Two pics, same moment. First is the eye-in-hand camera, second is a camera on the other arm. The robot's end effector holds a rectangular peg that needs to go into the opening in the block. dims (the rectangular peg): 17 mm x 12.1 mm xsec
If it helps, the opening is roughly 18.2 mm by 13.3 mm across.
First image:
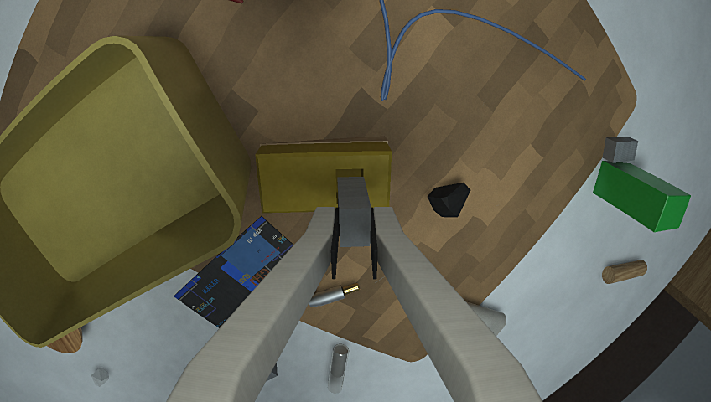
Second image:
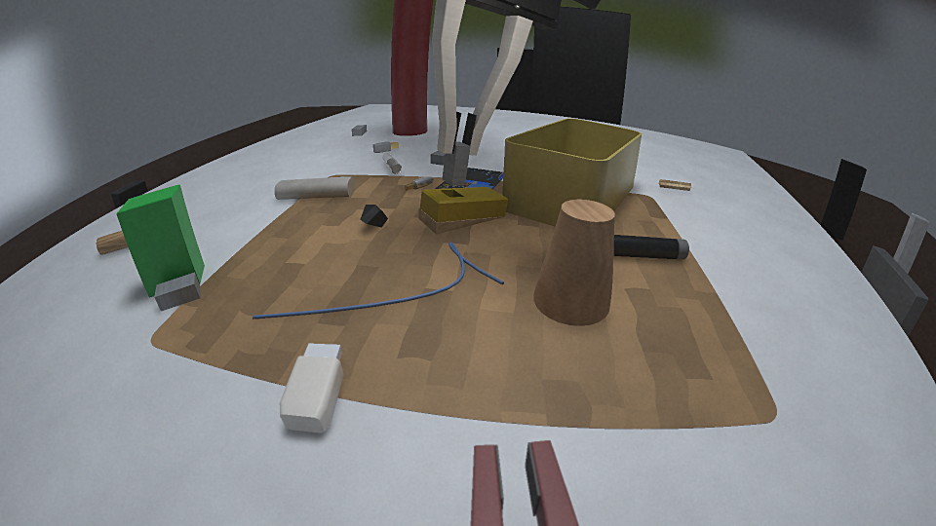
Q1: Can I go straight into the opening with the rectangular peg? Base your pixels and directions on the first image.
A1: Yes. It's lined up and straight, so slide it straight in.
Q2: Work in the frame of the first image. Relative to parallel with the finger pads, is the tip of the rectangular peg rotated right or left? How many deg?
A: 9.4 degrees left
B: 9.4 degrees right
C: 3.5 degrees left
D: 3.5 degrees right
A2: C
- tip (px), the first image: (350, 193)
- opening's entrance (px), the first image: (349, 186)
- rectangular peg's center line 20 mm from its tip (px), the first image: (353, 213)
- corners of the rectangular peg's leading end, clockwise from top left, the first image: (337, 177), (363, 176), (363, 209), (338, 210)
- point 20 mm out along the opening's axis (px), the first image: (352, 204)
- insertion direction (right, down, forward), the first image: [-0.06, -0.42, 0.91]
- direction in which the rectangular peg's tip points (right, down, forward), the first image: [-0.06, -0.42, 0.91]
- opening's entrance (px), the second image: (451, 193)
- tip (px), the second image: (453, 182)
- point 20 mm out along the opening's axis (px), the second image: (454, 169)
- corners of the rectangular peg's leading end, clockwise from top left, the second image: (441, 179), (454, 179), (465, 185), (451, 185)
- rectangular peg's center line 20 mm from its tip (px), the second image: (456, 158)
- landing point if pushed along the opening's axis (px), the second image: (451, 193)
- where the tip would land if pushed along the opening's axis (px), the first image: (349, 185)
